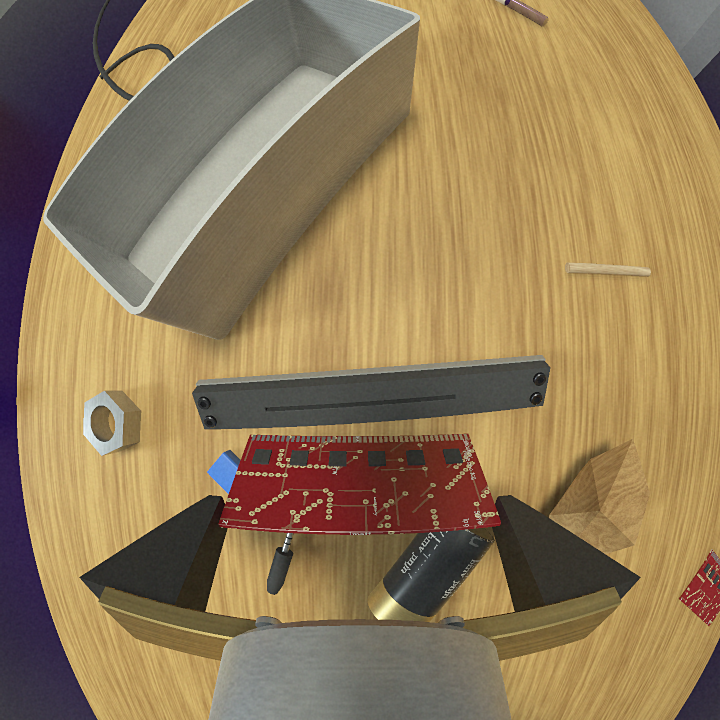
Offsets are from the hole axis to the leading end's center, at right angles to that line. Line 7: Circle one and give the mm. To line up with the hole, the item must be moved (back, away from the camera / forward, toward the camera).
Back, away from the camera, 1.4 mm
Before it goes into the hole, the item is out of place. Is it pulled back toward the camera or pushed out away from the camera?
Pulled back
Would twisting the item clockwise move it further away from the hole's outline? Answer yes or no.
Yes
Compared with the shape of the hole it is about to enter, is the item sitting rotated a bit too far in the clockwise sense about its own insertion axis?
Yes
